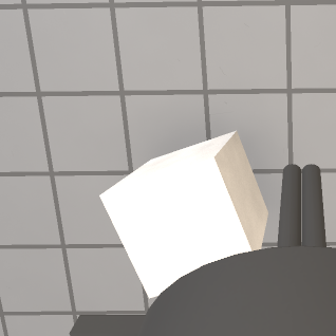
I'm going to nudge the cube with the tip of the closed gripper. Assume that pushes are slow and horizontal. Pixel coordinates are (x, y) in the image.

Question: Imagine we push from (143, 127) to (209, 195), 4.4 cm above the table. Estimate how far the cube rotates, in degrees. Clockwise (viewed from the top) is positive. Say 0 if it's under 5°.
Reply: 27
